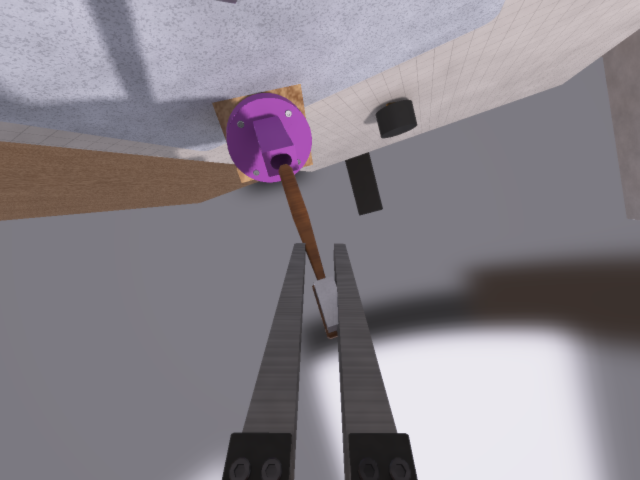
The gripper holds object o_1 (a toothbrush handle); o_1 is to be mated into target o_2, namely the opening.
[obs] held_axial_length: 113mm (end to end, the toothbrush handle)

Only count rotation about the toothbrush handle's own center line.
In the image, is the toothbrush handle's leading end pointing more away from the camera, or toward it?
Away
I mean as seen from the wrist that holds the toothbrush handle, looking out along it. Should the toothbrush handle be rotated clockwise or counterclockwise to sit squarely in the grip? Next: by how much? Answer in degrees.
Clockwise, 5.0°
